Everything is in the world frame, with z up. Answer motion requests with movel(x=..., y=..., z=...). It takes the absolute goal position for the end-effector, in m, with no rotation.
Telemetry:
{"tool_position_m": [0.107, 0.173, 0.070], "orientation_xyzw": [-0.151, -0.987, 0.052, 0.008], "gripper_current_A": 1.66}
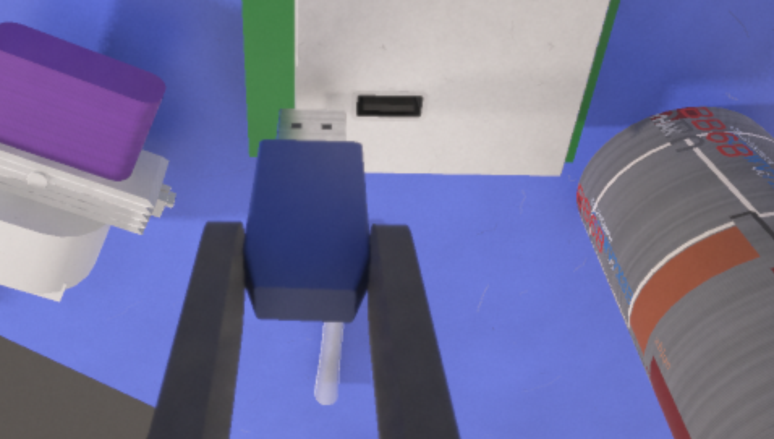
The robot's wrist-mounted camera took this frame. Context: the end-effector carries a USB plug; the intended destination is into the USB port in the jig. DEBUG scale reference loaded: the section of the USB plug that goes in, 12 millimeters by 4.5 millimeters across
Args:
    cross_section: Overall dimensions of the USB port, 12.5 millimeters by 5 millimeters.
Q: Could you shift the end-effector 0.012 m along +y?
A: movel(x=0.107, y=0.185, z=0.070)
